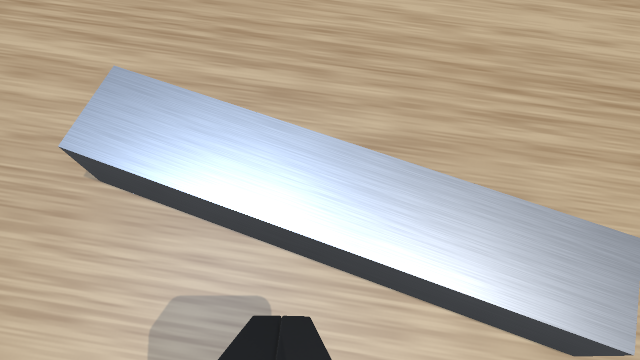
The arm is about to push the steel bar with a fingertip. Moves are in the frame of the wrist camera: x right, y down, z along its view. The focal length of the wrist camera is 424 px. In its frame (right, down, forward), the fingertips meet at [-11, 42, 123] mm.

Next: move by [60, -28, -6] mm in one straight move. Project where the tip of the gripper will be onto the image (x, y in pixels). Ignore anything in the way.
[497, 231]

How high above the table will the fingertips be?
32 mm

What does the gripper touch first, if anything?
The steel bar

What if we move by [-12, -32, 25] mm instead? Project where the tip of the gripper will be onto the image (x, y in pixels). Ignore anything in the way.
[253, 209]

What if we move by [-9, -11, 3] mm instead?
[251, 284]
